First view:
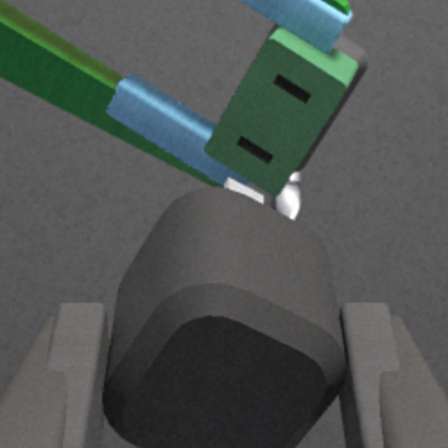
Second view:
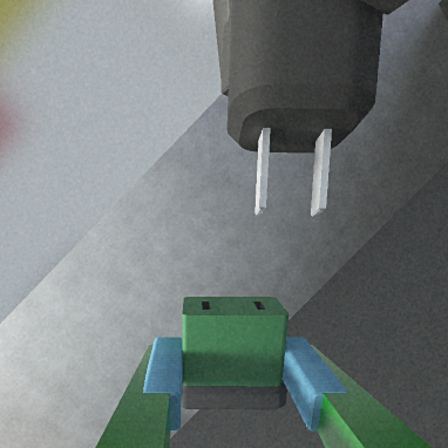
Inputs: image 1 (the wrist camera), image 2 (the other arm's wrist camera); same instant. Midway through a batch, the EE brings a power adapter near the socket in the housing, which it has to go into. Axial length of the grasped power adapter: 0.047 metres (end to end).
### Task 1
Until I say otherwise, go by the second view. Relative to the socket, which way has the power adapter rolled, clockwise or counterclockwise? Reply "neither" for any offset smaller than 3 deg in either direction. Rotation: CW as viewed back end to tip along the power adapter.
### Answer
neither
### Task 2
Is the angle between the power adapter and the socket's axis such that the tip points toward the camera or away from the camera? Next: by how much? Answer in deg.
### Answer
15.8 deg toward
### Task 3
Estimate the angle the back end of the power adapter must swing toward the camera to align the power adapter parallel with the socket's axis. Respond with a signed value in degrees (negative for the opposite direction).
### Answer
15.8
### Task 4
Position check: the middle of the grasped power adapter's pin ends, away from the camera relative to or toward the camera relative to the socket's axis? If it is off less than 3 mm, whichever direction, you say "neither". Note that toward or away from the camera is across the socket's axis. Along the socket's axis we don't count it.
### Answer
away
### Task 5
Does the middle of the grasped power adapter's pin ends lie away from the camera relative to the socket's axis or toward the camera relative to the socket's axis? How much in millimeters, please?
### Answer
4.0 mm away
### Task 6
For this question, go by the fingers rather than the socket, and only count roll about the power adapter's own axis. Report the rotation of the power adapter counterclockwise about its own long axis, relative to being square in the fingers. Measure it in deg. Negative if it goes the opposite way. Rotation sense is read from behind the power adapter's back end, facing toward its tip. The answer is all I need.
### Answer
-30.2
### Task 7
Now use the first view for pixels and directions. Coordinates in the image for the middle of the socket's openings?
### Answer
(273, 119)
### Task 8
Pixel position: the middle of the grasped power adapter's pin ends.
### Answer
(223, 219)
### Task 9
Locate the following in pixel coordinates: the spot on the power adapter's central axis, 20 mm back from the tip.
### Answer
(223, 287)
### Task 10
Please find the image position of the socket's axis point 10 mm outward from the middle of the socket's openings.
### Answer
(261, 135)
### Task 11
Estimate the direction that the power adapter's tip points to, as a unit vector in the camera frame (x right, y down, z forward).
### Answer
[0.00, -0.57, 0.82]
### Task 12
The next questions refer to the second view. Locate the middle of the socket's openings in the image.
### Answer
(232, 305)
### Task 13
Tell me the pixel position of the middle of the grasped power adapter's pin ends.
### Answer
(289, 212)
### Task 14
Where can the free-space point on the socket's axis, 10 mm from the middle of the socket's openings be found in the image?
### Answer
(234, 262)
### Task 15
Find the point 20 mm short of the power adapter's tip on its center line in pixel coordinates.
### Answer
(294, 116)
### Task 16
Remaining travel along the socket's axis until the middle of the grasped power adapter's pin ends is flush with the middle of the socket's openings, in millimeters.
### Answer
20.6 mm
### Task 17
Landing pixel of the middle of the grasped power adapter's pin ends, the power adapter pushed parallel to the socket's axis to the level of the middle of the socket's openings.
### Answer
(280, 303)
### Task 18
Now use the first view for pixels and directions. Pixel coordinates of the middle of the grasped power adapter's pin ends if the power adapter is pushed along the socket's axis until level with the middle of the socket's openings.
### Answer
(249, 180)
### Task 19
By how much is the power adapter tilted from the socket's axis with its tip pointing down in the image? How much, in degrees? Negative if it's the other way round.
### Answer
-9.1
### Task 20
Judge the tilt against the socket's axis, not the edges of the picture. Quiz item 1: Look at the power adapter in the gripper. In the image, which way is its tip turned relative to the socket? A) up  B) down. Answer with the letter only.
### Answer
A
